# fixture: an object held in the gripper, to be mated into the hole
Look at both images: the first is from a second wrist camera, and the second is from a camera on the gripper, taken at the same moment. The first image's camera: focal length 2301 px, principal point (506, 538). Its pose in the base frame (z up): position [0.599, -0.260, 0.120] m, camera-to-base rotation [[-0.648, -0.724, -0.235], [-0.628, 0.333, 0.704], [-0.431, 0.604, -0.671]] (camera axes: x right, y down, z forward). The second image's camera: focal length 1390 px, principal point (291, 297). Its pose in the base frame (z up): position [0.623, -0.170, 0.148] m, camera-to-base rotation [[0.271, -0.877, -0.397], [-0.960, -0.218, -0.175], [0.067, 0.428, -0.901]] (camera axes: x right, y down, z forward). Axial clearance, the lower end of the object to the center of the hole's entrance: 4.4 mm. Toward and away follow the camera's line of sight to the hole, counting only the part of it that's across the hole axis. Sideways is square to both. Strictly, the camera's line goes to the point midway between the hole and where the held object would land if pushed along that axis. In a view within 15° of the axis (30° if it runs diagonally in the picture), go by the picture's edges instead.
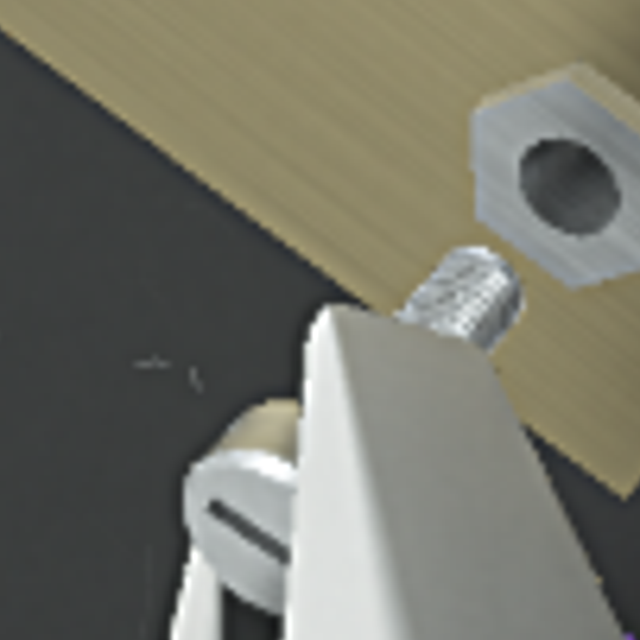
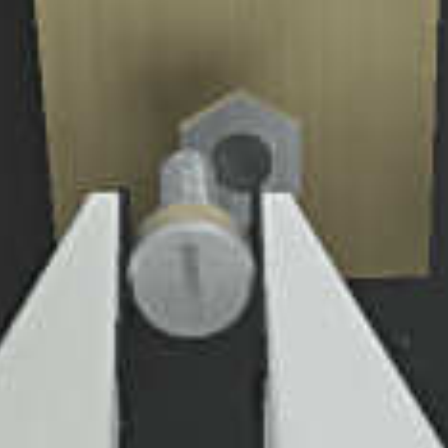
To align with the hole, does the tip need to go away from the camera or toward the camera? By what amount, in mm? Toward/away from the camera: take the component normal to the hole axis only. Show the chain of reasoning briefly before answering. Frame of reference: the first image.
The first image: tip at (483, 286), hole at (568, 187)
The second image: tip at (186, 177), hole at (241, 163)
Let g be the gap along the axis, d the offset away from the first image's camera, and s the offset to the right in the first image
s ≈ -0.2 mm
In the first image it looks 6.7 mm out along the axis: 0.64 g + 0.77 d = 6.7
In the second image it looks -4.9 mm across the axis (right is positive): -0.99 d - 0.14 s = -4.9
Solving: g = 4.5 mm, d = 5.0 mm
Answer: Toward, 5.0 mm
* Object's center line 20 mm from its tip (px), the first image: (295, 511)
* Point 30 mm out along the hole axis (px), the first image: (279, 539)
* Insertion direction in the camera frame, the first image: [0.43, -0.60, 0.67]
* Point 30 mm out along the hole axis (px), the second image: (255, 307)
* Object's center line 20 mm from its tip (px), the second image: (191, 270)
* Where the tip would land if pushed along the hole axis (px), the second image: (186, 159)
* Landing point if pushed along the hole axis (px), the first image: (520, 241)
